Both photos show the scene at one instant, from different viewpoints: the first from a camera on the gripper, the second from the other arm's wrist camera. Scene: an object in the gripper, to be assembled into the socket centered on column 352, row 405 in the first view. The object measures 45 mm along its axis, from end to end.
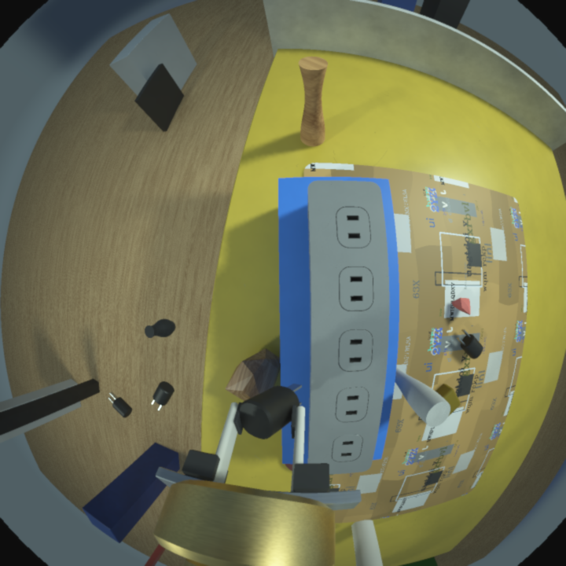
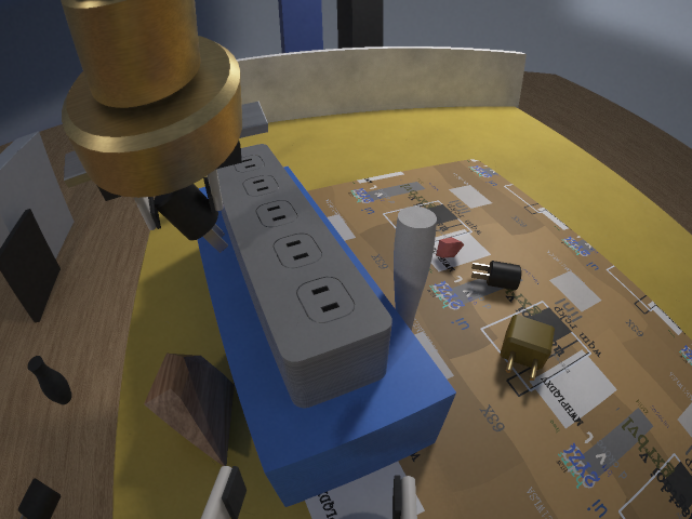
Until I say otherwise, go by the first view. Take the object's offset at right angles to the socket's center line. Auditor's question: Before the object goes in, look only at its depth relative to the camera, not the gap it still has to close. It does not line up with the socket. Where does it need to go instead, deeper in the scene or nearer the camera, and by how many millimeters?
Deeper in the scene, 21.7 mm

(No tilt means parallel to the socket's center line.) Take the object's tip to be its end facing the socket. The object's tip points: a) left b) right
b

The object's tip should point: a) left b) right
a

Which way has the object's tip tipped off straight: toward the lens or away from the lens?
Away from the lens, by 8°.

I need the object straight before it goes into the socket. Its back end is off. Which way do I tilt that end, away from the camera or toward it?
Away from the camera.

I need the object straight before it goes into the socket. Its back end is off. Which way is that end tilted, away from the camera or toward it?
Toward the camera.

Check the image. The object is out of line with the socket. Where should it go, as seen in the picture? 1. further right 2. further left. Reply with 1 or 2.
1

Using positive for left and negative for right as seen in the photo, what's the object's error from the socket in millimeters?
+35.5 mm
